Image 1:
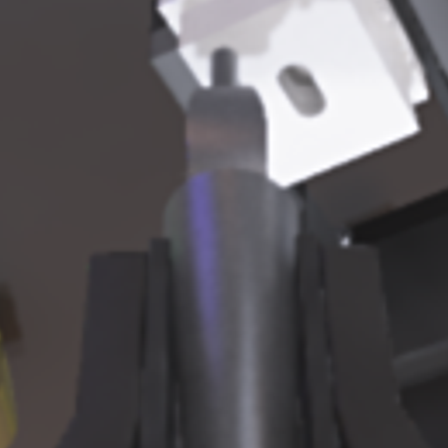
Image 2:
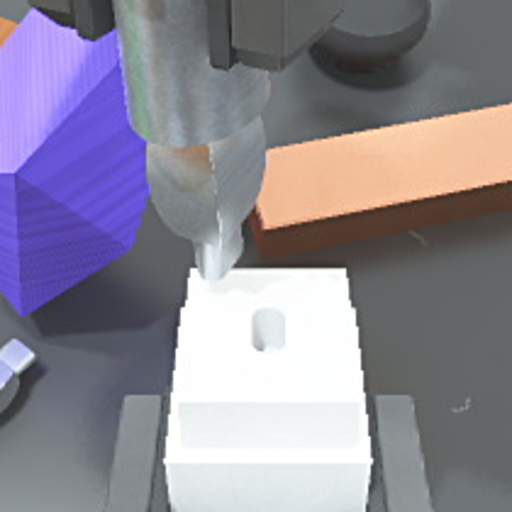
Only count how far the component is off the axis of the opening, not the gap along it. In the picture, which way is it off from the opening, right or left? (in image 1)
left

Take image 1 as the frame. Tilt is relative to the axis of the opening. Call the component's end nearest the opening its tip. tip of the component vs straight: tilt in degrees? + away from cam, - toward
-8.1°

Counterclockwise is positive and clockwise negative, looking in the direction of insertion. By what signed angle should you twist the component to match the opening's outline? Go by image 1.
+26.6°

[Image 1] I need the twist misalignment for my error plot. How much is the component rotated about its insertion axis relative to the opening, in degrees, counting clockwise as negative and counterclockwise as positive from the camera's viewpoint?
-26.6°

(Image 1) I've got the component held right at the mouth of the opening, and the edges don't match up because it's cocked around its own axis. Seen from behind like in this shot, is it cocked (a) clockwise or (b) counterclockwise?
a

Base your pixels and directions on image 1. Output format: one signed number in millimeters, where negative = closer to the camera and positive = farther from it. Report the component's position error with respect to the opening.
-5.0
